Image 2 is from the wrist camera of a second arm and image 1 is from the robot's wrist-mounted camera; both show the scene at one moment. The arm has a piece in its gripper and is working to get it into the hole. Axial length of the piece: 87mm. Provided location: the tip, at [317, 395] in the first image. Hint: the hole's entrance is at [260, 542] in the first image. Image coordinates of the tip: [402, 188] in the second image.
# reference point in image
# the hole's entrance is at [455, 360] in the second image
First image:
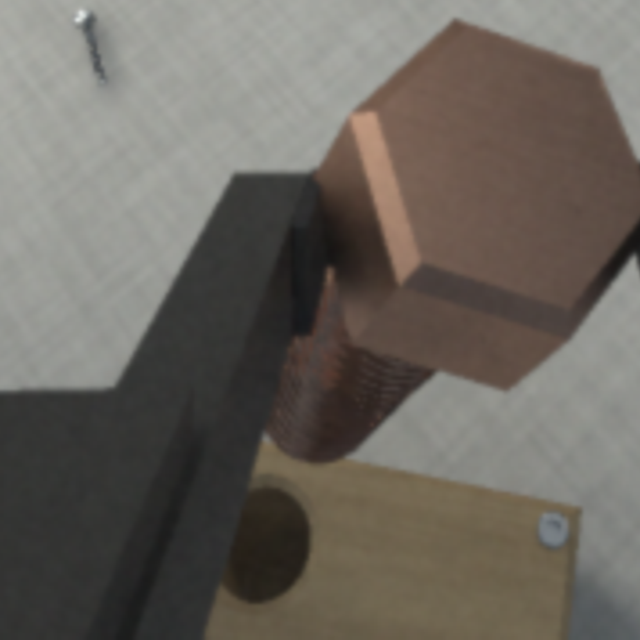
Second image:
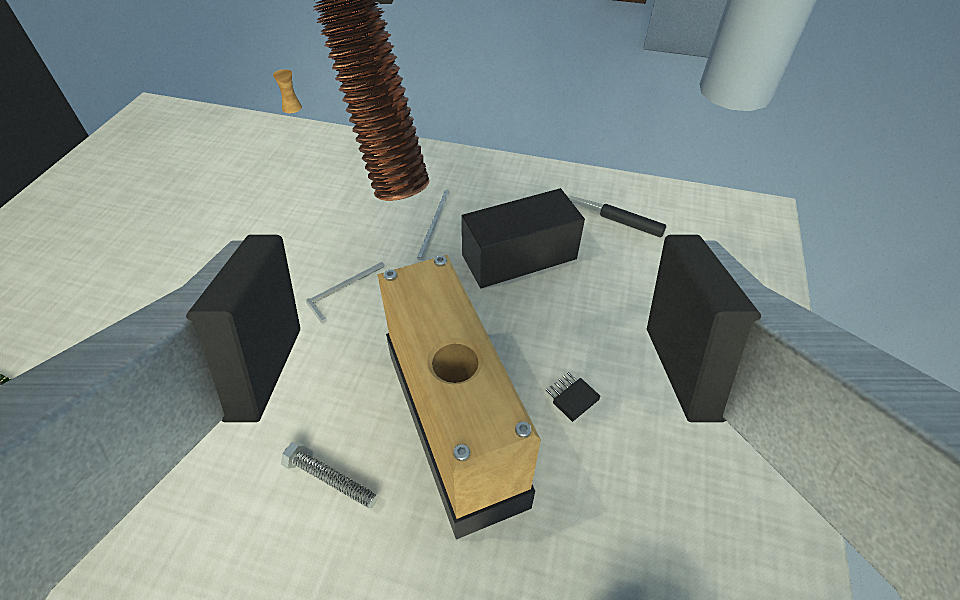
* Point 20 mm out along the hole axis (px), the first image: [245, 523]
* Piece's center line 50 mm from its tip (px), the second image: [355, 31]
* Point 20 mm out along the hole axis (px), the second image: [453, 333]
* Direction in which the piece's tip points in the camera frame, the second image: [0.21, 0.81, 0.54]
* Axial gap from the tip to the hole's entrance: 84.7 mm
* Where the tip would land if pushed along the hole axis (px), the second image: [420, 335]
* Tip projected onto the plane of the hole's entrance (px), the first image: [360, 505]
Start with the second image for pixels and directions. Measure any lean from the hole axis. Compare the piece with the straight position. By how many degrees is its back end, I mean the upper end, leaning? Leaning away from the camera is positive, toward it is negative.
+17.2°
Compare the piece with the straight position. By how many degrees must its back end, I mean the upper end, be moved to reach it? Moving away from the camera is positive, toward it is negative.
-17.2°
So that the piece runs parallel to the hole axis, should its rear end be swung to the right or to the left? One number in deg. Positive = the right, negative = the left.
10.0
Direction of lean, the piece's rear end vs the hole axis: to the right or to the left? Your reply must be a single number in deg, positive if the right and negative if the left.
-10.0
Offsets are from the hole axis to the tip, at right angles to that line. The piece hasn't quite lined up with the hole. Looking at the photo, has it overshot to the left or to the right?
It has overshot to the left.
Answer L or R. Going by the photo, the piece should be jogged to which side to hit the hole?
R
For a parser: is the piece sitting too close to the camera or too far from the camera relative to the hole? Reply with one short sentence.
It is too far from the camera.
